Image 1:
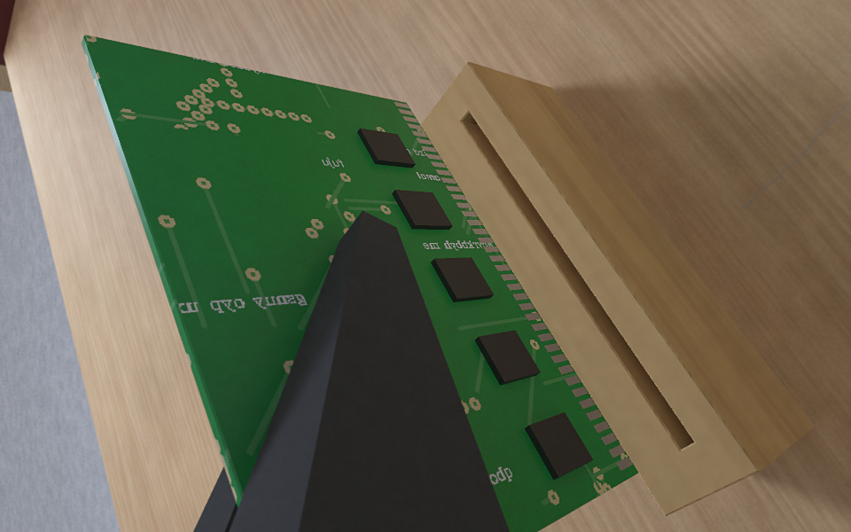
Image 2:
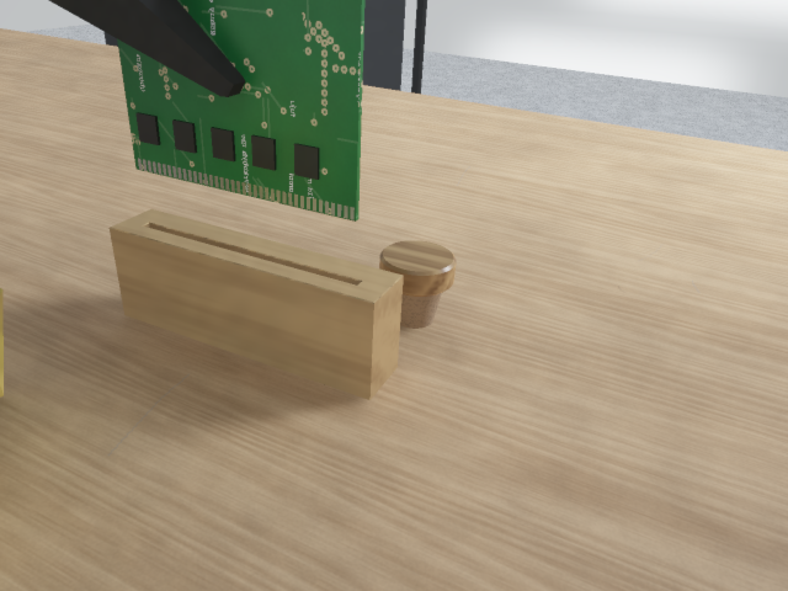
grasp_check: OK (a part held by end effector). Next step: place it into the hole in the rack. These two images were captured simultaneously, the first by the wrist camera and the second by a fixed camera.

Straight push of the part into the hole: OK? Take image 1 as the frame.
Yes. It's lined up and straight, so slide it straight in.
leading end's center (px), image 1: (503, 262)
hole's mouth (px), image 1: (561, 259)
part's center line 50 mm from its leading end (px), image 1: (240, 275)
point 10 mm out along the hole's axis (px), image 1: (531, 260)
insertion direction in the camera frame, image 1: [0.70, -0.03, 0.71]
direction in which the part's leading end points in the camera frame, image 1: [0.70, -0.03, 0.71]
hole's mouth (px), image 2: (245, 251)
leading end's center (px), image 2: (239, 193)
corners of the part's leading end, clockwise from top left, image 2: (140, 170), (144, 169), (353, 218), (350, 220)
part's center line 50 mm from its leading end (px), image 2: (227, 9)
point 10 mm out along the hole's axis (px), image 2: (242, 221)
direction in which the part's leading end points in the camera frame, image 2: [-0.05, 0.87, 0.49]
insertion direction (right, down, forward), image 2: [-0.05, 0.87, 0.49]
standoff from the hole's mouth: 19 mm
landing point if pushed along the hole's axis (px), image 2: (243, 251)
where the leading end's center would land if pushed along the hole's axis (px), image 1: (562, 260)
